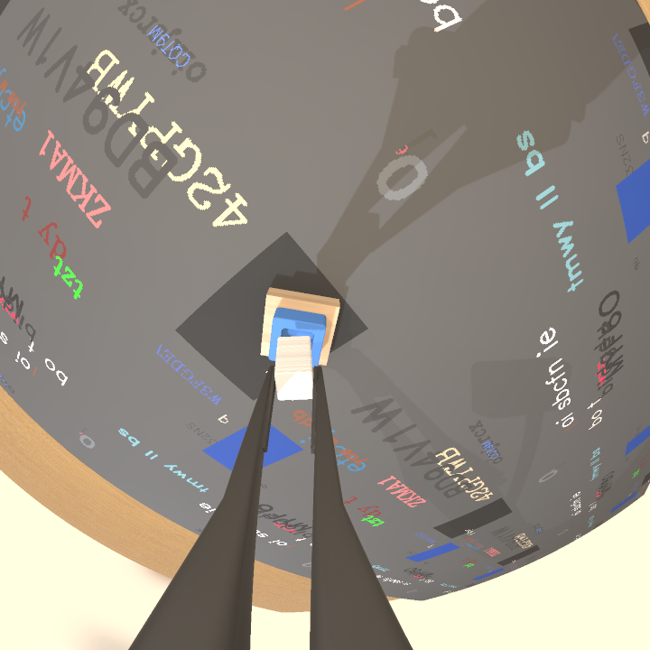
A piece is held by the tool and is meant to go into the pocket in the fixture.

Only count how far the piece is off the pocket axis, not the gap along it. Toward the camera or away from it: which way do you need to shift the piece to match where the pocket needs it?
Away

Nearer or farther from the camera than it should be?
nearer

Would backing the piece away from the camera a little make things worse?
No

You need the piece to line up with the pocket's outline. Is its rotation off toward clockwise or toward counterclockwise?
It's off toward counterclockwise.

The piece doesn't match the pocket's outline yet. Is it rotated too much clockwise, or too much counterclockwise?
It's rotated too much counterclockwise.

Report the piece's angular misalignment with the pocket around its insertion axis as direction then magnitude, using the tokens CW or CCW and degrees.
CCW 11

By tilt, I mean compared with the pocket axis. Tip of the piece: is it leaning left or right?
Left.
